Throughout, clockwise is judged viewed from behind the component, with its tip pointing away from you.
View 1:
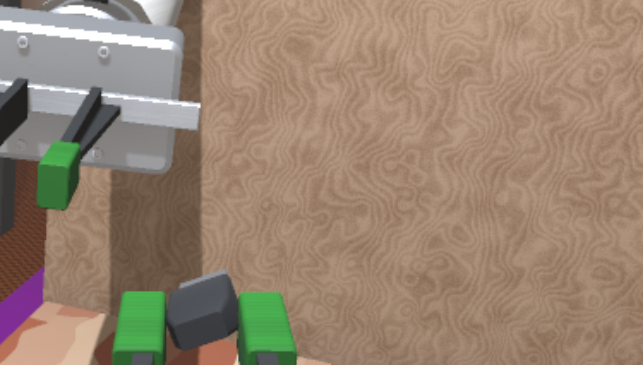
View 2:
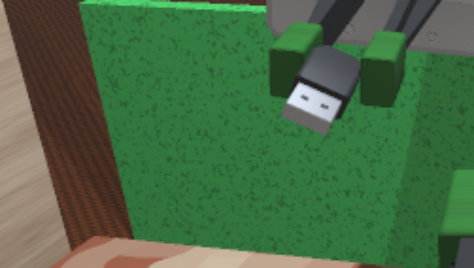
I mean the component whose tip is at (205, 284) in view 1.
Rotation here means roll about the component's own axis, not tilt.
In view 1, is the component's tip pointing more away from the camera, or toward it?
Away
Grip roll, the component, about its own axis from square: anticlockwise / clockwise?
Anticlockwise
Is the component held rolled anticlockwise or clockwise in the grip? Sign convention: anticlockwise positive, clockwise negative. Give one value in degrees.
20
